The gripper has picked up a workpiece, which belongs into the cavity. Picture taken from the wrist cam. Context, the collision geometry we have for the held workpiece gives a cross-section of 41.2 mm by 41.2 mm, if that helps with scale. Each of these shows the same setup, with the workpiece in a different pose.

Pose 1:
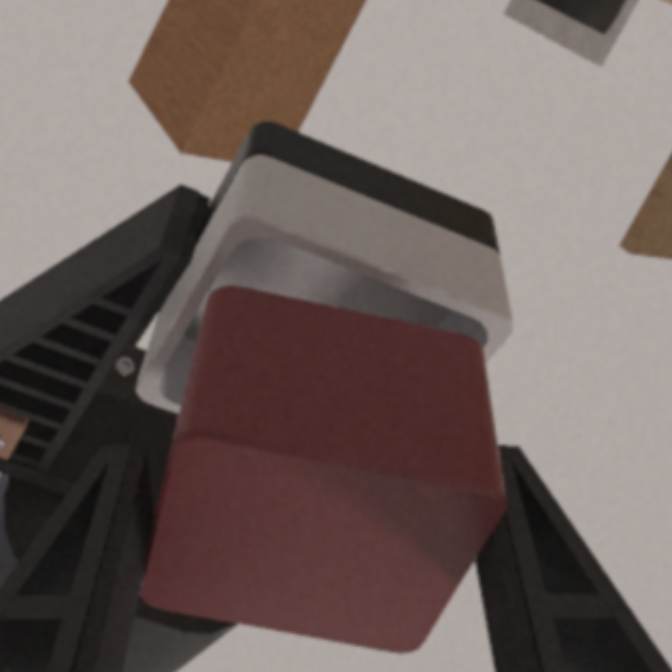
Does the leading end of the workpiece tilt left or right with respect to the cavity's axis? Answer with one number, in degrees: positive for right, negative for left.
0
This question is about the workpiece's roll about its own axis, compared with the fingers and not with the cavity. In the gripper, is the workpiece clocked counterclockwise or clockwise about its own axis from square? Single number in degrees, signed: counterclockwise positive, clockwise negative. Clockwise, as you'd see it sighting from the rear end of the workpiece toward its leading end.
-13
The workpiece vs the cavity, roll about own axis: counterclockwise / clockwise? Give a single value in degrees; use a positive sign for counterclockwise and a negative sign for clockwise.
12
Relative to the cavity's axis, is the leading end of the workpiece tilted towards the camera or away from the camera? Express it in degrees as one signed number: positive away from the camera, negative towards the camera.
0
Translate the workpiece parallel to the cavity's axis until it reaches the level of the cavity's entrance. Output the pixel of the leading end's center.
[323, 354]
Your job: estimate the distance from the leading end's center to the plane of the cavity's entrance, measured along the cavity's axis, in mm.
7.3

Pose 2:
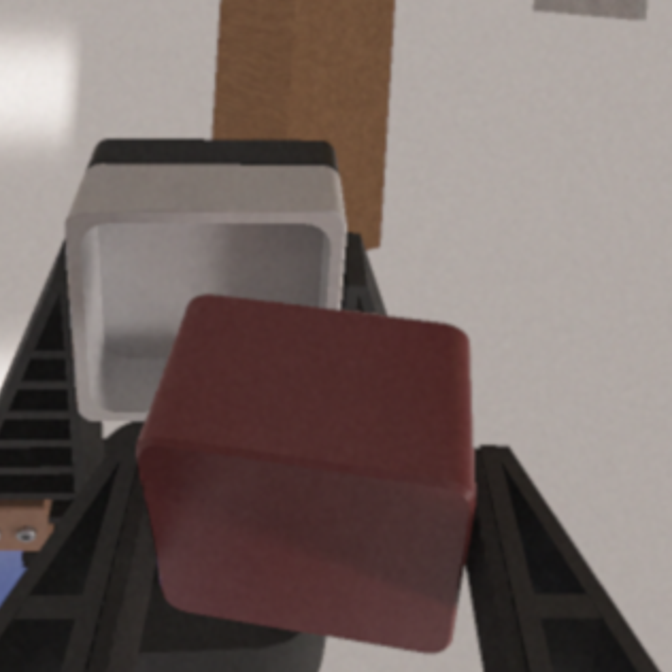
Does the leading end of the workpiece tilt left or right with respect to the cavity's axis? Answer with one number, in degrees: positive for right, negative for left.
12
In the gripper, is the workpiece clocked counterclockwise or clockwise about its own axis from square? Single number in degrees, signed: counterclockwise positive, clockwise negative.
0
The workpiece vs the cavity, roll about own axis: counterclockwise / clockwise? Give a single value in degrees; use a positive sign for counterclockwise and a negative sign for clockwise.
3
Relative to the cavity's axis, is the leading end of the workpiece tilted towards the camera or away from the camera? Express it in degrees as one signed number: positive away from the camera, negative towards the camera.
-8
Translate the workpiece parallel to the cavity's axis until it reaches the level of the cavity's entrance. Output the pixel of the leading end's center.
[317, 288]
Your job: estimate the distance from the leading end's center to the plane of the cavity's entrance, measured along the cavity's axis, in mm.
22.7

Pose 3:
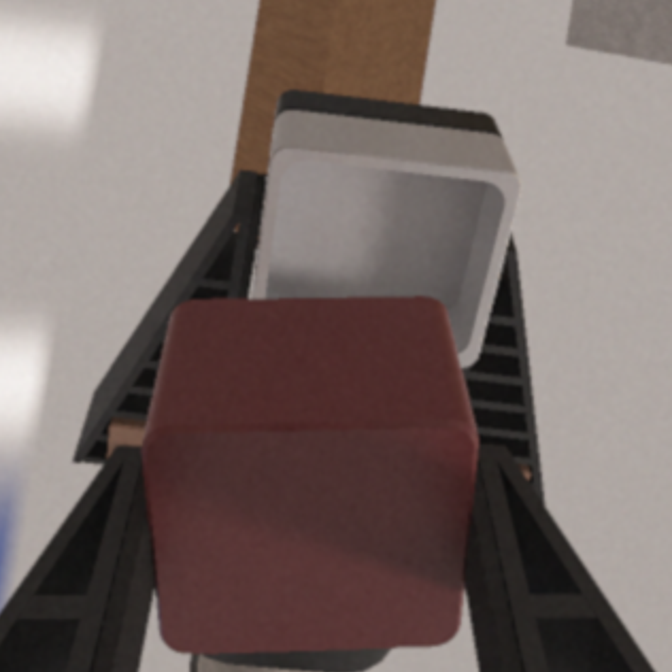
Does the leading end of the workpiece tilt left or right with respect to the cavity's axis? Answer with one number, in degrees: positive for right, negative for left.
-1
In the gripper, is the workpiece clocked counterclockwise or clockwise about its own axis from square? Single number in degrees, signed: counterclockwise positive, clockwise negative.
0
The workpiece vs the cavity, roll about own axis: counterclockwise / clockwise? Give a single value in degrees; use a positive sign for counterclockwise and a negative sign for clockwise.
7
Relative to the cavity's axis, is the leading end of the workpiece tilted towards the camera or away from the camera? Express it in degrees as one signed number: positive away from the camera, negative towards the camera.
0
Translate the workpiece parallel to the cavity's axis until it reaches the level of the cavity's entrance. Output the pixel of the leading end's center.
[312, 254]
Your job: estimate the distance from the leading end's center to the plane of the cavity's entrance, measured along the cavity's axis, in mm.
34.0

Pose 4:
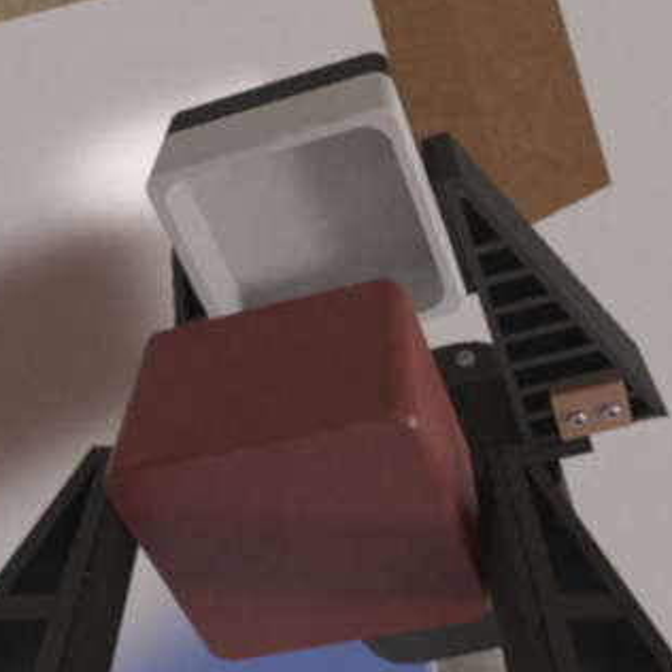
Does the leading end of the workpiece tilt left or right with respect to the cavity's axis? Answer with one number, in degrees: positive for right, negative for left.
1
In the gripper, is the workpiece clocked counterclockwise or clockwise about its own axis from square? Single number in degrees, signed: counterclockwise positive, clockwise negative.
19
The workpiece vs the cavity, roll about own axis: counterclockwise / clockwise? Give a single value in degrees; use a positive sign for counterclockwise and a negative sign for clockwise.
0
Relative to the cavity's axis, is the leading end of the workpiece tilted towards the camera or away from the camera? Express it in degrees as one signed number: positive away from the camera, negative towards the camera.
-2
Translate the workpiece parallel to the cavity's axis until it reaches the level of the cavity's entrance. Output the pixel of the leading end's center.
[315, 268]
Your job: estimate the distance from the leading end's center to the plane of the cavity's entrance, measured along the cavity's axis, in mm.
29.0

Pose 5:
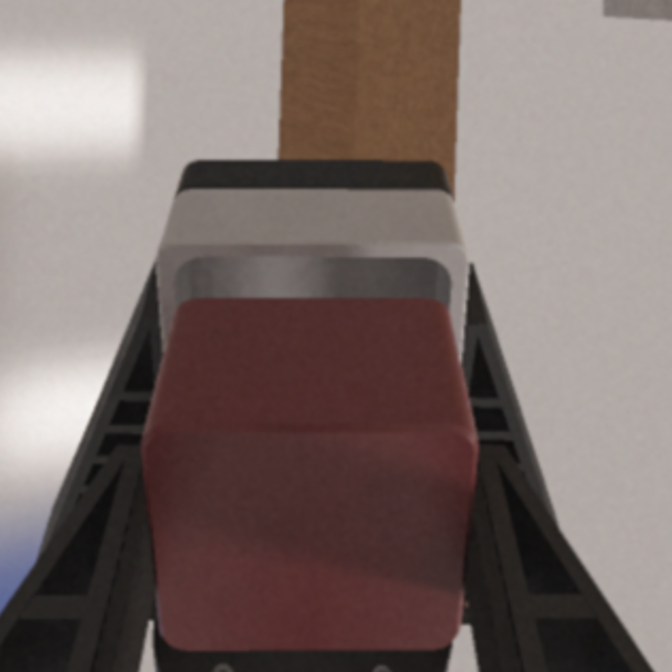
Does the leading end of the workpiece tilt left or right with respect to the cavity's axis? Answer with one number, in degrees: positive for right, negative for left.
0
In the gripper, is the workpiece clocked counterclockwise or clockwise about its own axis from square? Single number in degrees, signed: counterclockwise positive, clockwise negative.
0
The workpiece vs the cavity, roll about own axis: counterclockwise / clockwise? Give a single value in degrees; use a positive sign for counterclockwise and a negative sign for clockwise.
0
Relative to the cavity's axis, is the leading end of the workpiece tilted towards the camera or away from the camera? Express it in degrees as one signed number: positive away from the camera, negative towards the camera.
0
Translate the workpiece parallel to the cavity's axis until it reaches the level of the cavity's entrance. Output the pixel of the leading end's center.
[312, 366]
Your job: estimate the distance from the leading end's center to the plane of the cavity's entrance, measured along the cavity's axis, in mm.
6.7

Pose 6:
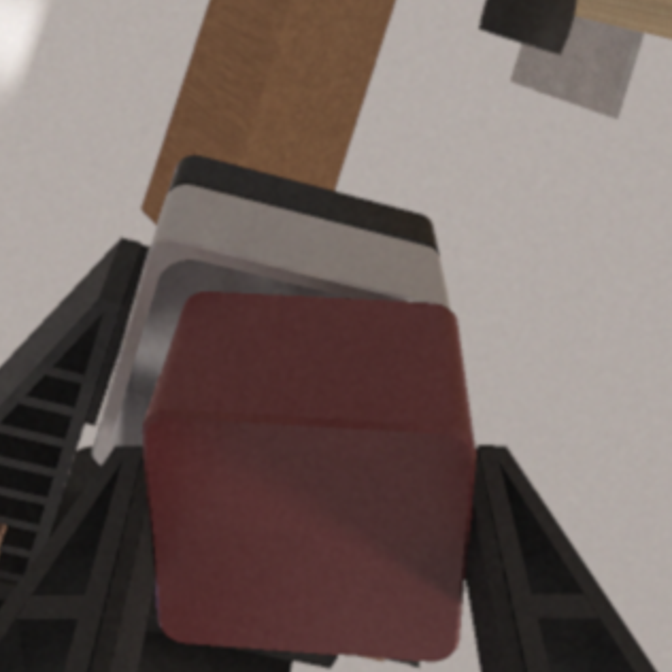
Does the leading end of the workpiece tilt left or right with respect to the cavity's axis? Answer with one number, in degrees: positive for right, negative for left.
4
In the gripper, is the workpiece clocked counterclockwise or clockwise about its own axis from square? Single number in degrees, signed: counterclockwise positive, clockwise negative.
0
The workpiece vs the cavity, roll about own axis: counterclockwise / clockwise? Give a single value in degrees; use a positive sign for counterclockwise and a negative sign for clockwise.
17
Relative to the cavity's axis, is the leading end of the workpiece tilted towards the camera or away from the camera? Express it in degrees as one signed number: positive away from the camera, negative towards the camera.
1
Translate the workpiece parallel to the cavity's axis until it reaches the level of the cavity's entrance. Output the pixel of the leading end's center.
[319, 381]
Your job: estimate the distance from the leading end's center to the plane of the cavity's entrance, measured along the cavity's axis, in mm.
3.9

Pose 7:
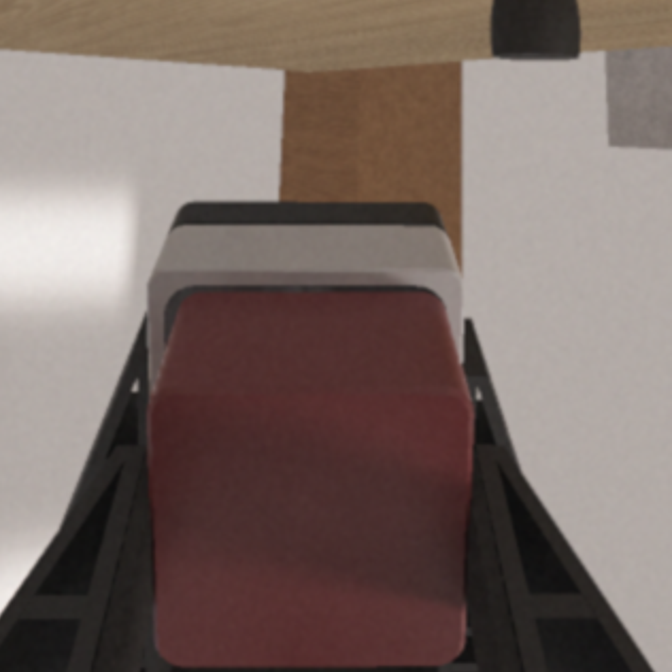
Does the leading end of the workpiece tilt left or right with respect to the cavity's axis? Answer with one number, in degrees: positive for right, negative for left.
0
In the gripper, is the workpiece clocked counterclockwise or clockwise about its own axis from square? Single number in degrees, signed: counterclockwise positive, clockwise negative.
0
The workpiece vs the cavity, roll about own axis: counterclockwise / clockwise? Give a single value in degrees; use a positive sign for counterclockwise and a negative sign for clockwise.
0
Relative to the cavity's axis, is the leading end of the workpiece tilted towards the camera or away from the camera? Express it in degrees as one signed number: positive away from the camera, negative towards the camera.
0
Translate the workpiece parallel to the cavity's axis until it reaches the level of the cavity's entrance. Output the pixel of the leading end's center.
[312, 409]
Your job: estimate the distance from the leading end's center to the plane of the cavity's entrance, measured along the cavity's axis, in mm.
0.2

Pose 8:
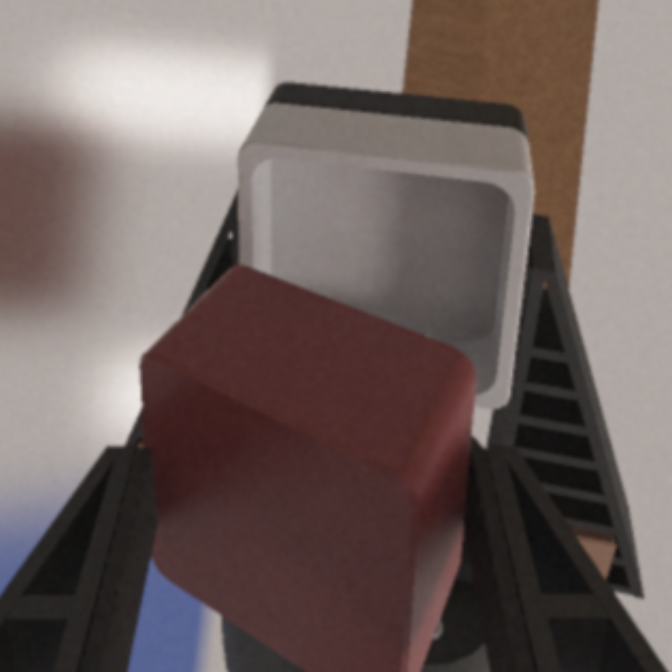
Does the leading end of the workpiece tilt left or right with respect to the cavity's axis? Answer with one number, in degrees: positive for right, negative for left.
18
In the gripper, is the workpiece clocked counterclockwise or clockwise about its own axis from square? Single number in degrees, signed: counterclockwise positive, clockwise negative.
-1
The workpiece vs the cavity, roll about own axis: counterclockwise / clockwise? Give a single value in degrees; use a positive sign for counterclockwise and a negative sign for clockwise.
1
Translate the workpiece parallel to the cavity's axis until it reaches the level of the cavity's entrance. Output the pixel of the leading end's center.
[358, 325]
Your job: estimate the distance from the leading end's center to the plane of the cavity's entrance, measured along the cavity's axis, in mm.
18.0
